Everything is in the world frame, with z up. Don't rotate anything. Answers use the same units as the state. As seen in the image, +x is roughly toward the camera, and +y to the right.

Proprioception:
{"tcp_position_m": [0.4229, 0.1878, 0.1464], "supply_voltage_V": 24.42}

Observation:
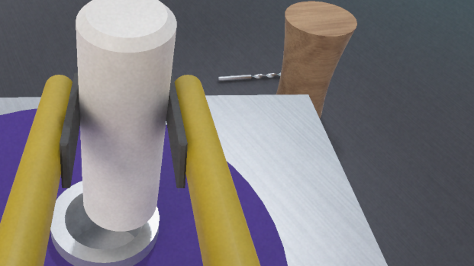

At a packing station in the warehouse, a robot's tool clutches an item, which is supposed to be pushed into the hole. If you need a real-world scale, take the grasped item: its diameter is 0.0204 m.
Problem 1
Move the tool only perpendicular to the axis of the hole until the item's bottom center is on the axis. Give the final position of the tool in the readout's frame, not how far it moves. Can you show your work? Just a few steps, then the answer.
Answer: Now at [0.4229, 0.1878, 0.1464]
Move by [0.0004, -0.0044, 0.0000]
x: 0.4229 + 0.0004 = 0.4233
y: 0.1878 - 0.0044 = 0.1834
z: 0.1464 + 0.0000 = 0.1464
Final answer: [0.4233, 0.1834, 0.1464]

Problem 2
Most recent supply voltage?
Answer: 24.42 V
